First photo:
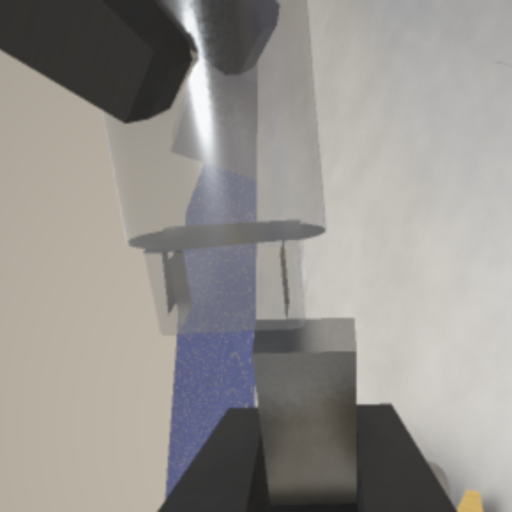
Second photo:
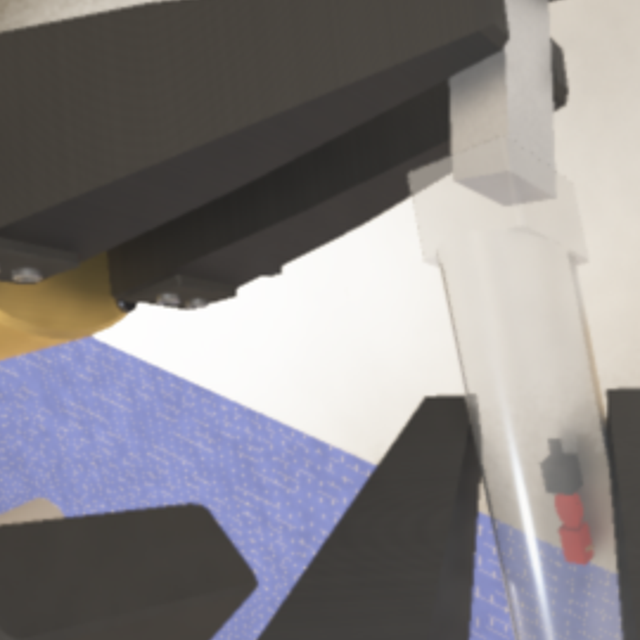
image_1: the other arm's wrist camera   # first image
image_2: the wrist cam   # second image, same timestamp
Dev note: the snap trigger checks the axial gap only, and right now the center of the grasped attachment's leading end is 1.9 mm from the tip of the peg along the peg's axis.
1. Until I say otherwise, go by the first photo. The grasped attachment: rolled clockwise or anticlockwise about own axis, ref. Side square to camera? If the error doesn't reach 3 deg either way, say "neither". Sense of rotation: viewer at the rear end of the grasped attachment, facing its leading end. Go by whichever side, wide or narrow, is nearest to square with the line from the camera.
clockwise
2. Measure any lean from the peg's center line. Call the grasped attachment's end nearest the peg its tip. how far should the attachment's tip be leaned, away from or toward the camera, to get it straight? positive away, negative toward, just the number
+10.7°
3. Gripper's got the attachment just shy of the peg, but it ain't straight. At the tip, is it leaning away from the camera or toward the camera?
Toward
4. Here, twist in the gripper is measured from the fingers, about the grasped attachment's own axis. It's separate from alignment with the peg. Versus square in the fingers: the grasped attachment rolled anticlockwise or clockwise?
anticlockwise
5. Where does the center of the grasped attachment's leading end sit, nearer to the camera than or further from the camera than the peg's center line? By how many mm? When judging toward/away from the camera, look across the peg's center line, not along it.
further, 5.3 mm
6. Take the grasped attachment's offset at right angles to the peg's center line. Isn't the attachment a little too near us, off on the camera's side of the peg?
No
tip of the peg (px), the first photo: (304, 334)
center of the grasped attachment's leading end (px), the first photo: (237, 313)
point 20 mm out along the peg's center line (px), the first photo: (297, 220)
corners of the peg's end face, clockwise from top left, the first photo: (256, 319), (354, 317), (356, 350), (251, 353)
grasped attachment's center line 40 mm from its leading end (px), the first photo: (200, 43)
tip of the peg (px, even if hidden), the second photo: (506, 189)
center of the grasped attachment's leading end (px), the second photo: (495, 178)
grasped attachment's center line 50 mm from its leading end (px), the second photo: (558, 502)
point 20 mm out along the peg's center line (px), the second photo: (511, 309)
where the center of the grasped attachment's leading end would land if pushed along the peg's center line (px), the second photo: (494, 166)
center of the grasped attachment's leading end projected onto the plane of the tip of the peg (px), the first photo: (238, 323)
